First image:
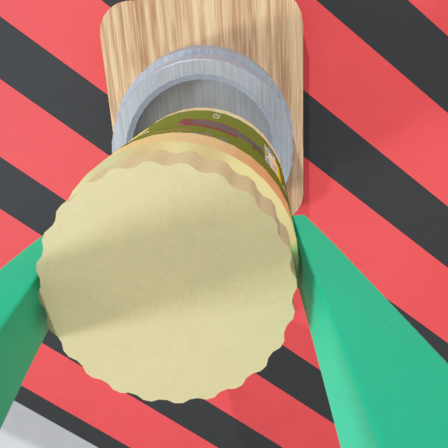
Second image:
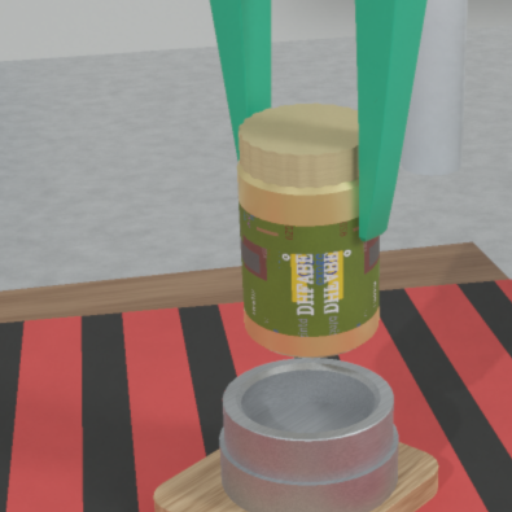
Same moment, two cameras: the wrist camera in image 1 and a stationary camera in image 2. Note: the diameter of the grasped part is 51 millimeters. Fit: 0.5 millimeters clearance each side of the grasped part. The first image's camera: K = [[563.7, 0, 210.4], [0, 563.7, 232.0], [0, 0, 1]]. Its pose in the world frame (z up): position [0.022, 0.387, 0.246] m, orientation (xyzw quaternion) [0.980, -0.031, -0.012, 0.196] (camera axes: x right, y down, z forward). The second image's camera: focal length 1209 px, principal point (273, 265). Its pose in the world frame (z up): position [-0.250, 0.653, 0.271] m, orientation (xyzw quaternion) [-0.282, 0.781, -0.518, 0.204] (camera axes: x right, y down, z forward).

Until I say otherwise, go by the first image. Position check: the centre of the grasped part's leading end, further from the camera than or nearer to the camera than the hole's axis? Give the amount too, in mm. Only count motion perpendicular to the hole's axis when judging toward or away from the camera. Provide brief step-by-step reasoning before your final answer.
The first image: leading end at (203, 188), hole at (202, 153)
The second image: leading end at (311, 324), hole at (308, 396)
Let g be the gap along the axis, d the offset away from the first image's camera, and s the offset to the right in the first image
s ≈ 1.3 mm
In the first image it looks 10.9 mm out along the axis: 0.25 g + 0.97 d - 0.01 s = 10.9
In the second image it looks 26.9 mm out along the axis: 0.88 g + 0.32 d + 0.36 s = 26.9
Solving: g = 28.6 mm, d = 3.9 mm
=> further, 3.9 mm
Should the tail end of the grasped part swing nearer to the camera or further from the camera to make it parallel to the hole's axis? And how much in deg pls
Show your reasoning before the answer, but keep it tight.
Leading end at (203, 188)
50 mm back along its center line: (184, 238)
If it were straight, that would be at (198, 253)
The difference has a component of 13.7 px nearer to the camera
At about 3.87 px/mm, that's 13.7 / 3.87 = 3.5 mm
Its tail end leans asin(3.5 / 50) = 4° that way, so its leading end points further from the camera
=> further, 4 degrees
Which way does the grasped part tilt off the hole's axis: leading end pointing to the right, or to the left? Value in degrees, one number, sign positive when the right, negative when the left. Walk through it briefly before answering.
Leading end at (203, 188)
50 mm back along its center line: (184, 238)
If it were straight, that would be at (198, 253)
The difference has a component of 15.6 px to the left
At about 4.24 px/mm, that's 15.6 / 4.24 = 3.7 mm
Its tail end leans asin(3.7 / 50) = 4° that way, so its leading end points to the right
=> 4
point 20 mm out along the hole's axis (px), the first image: (201, 168)
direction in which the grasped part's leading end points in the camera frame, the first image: [0.08, -0.31, 0.95]
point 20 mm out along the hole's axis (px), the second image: (307, 349)
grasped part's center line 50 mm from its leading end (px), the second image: (309, 205)
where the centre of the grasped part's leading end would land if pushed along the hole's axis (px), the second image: (312, 391)
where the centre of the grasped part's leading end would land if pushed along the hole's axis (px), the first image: (205, 163)
